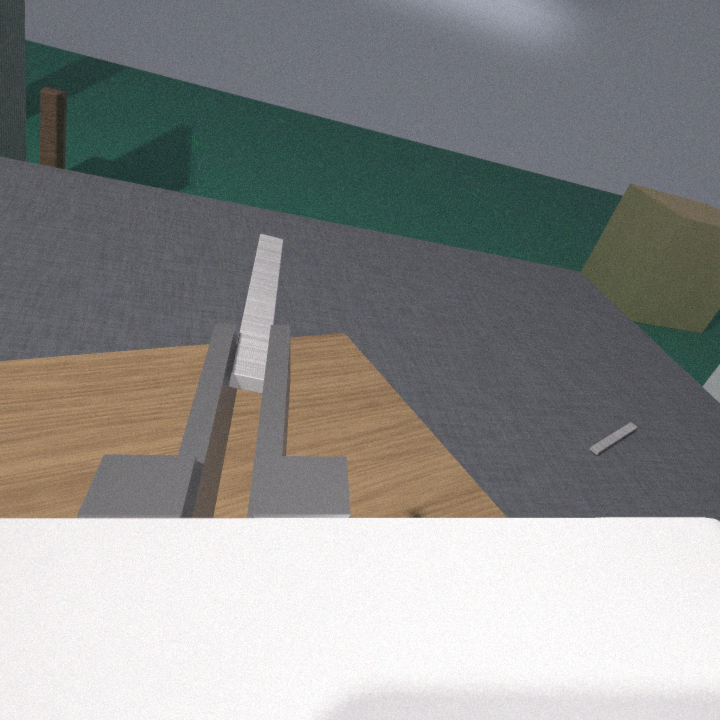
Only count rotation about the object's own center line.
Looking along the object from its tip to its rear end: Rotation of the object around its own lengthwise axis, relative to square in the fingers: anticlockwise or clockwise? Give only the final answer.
anticlockwise

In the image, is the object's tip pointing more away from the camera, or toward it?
away

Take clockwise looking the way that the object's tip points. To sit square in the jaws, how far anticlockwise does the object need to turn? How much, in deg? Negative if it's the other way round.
13
